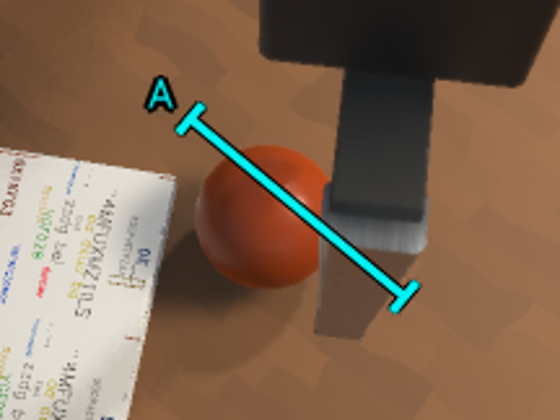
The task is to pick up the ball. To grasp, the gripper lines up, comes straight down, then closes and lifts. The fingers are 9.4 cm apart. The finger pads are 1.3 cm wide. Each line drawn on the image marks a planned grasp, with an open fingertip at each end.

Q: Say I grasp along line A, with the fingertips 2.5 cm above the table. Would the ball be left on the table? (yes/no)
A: no
